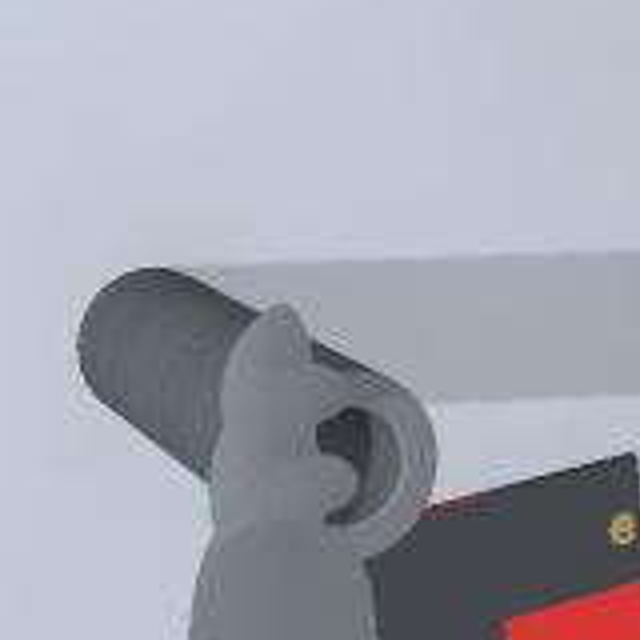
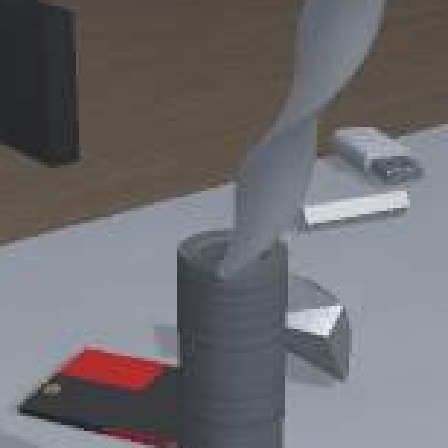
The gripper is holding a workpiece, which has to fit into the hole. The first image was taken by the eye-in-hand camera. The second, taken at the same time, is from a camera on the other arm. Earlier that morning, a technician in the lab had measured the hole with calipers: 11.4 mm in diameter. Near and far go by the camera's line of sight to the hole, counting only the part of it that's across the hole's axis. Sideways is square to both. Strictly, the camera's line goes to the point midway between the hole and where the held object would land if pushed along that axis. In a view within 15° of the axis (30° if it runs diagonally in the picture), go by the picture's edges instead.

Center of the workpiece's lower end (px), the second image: (236, 266)
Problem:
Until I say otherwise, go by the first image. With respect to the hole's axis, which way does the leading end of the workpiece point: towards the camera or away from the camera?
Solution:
Away
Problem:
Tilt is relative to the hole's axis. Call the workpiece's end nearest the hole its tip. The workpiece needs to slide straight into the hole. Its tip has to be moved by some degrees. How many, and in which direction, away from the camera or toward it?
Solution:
17 degrees, toward the camera.
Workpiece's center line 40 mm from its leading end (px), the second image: (329, 44)
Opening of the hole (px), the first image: (348, 468)
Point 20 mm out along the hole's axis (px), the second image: (233, 137)
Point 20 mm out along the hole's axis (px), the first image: (437, 524)
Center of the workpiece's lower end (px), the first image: (285, 360)
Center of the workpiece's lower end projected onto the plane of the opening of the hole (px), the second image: (236, 282)
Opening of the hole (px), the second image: (232, 249)
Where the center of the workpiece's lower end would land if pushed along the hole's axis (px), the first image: (274, 354)
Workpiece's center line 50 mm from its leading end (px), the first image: (283, 525)
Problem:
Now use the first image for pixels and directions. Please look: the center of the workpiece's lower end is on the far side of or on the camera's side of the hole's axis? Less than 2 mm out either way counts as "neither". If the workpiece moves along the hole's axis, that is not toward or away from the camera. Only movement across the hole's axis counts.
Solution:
Camera's side
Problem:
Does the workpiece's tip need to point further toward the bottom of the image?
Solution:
Yes
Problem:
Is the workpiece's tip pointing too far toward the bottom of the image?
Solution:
No
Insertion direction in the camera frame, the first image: [-0.41, -0.13, 0.90]
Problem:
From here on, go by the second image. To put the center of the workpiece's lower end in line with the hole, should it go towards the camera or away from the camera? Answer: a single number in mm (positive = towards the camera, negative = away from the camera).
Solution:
-13.7
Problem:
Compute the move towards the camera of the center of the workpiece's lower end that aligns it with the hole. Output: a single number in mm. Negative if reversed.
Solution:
-13.7
